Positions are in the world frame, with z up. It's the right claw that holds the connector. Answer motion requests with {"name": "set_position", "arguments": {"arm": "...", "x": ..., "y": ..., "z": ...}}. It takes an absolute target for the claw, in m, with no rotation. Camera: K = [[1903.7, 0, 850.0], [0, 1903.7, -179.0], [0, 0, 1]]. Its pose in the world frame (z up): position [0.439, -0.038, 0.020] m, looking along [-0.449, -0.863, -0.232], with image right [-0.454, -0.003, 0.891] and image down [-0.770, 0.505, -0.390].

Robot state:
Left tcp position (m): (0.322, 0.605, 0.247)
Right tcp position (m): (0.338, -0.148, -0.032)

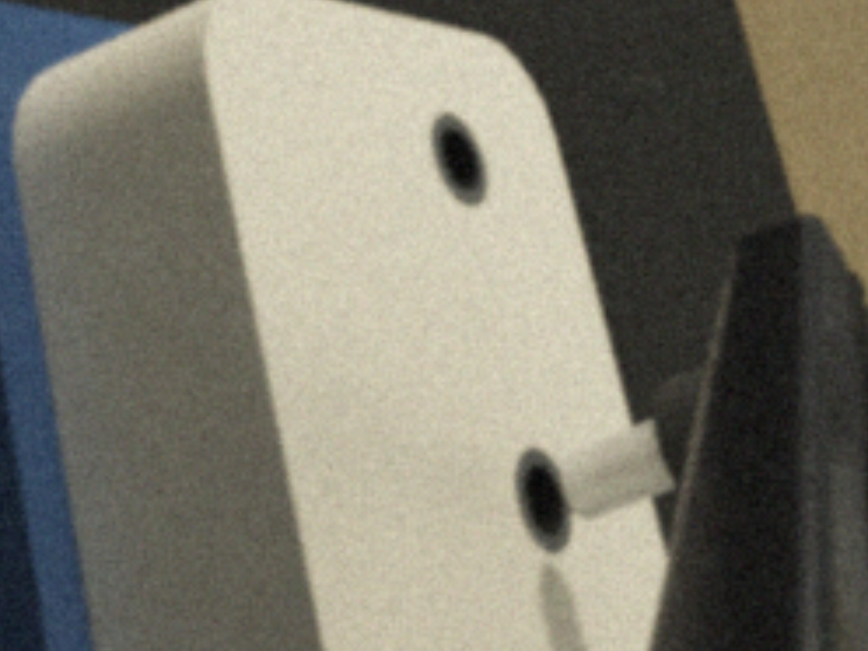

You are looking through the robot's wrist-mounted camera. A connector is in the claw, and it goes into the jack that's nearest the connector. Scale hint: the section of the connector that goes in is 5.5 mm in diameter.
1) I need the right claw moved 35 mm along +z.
{"name": "set_position", "arguments": {"arm": "right", "x": 0.338, "y": -0.148, "z": 0.003}}
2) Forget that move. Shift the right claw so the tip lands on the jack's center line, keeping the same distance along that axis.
{"name": "set_position", "arguments": {"arm": "right", "x": 0.336, "y": -0.150, "z": -0.032}}
